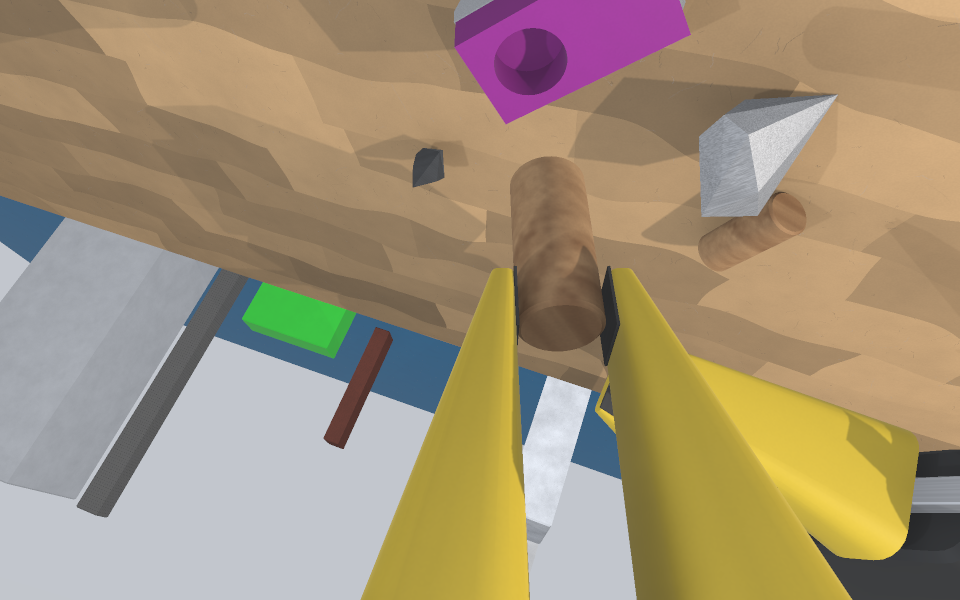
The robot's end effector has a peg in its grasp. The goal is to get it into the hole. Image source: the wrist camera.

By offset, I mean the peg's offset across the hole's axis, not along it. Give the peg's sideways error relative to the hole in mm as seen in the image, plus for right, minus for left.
+1.6 mm
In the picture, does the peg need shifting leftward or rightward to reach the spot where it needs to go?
It needs shifting leftward.
